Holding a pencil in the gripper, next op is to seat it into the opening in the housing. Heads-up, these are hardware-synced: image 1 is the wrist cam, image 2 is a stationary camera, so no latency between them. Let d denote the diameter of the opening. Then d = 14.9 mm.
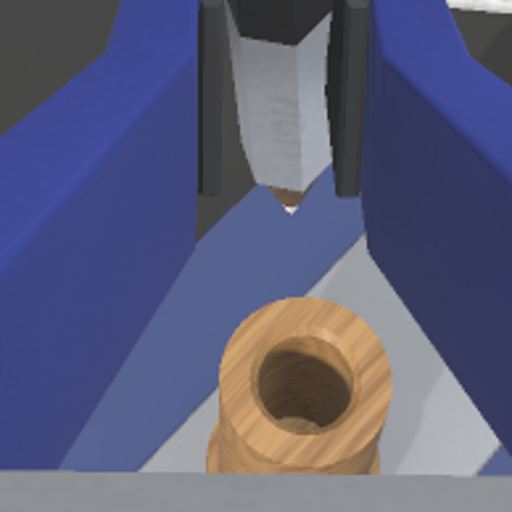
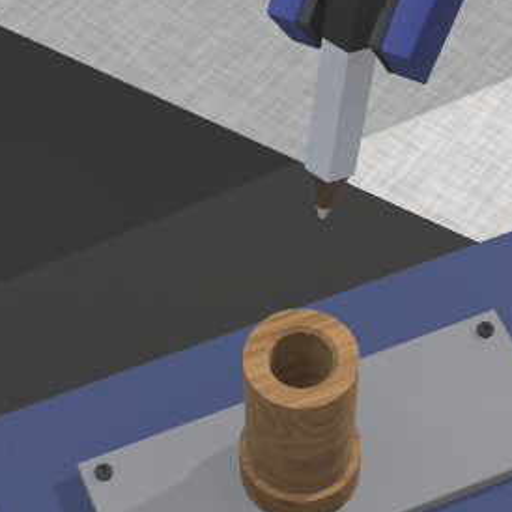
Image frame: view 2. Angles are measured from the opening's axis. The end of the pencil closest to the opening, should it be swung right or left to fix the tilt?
It should be swung right.

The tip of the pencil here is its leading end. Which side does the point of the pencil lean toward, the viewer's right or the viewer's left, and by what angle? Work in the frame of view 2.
The viewer's left, 4.5°

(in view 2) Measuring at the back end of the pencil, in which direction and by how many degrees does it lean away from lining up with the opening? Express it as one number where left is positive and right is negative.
-4.5°

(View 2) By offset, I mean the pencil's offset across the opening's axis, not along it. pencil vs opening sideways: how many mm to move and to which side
3.8 mm, left

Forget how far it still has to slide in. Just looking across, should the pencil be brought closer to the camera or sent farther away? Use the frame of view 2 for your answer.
farther away

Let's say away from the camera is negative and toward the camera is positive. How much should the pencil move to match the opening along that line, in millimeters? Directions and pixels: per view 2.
-3.3 mm
